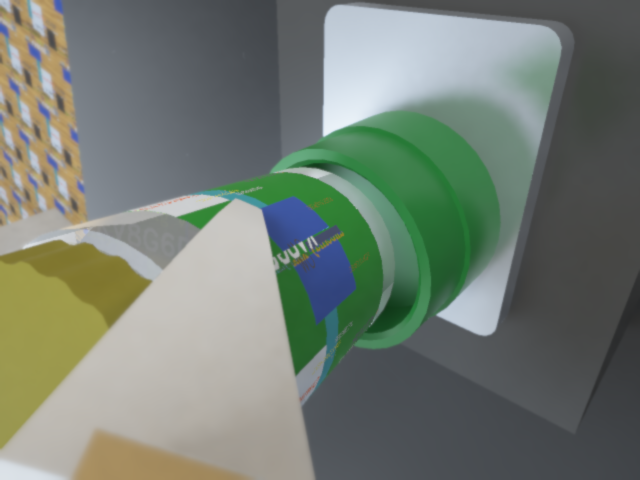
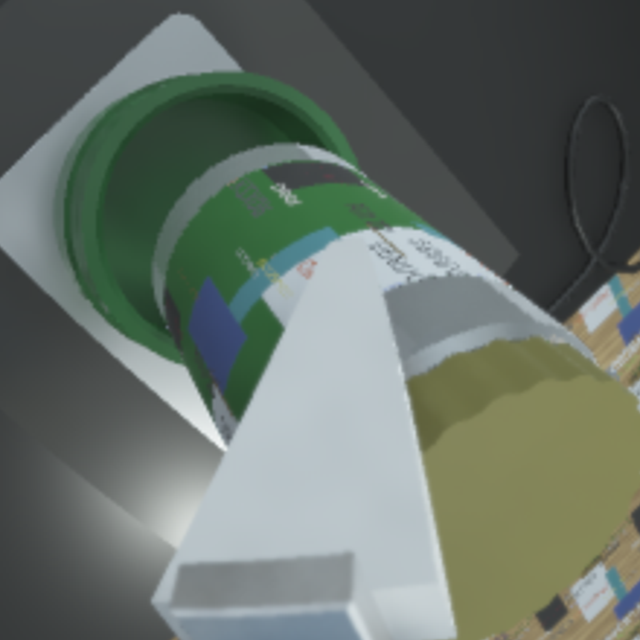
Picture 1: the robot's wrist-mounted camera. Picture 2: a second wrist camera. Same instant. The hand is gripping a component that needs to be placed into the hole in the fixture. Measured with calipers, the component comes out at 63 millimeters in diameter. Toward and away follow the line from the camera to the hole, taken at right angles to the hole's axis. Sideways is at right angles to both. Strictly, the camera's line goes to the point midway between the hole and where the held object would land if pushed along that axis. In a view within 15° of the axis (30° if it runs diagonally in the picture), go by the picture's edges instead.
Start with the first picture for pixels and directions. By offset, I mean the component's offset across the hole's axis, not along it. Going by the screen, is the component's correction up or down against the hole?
The correction is down on the screen.
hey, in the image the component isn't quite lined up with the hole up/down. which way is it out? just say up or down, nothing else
up
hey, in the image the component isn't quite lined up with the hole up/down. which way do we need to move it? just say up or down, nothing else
down
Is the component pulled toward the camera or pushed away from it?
pulled
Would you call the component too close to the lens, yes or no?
Yes
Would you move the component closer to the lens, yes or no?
No
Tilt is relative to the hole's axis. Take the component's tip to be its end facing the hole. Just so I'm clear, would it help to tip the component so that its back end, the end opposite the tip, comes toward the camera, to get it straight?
No
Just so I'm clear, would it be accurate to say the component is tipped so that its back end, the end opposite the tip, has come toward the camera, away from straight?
Yes
